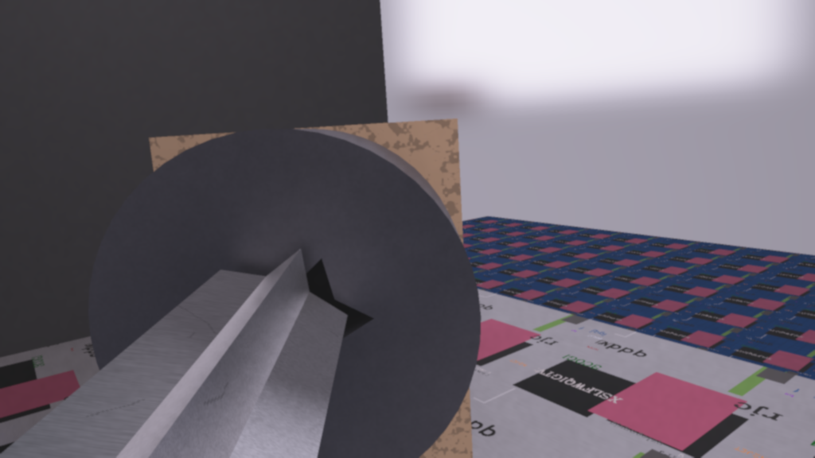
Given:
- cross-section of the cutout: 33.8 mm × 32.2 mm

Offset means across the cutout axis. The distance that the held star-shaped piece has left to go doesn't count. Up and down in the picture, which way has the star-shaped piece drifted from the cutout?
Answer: Up
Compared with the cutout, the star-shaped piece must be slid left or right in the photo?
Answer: Right
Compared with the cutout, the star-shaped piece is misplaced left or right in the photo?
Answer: Left
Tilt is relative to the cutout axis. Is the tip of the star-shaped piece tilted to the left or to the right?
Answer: The tip is tilted to the left.
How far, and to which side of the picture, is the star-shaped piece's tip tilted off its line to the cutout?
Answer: 2° to the left
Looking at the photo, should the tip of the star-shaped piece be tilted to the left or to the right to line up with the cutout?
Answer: To the right.
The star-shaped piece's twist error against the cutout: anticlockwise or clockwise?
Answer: The twist error is clockwise.
